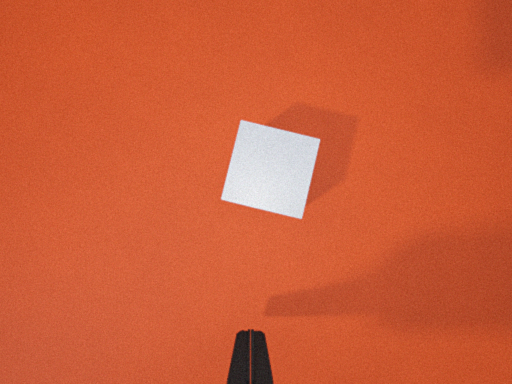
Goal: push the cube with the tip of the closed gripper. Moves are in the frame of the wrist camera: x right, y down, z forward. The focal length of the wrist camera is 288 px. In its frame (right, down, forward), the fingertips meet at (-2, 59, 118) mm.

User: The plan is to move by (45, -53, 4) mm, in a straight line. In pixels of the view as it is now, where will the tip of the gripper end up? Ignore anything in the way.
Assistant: (356, 206)

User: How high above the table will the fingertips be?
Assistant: 14 mm

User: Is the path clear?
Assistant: Yes.
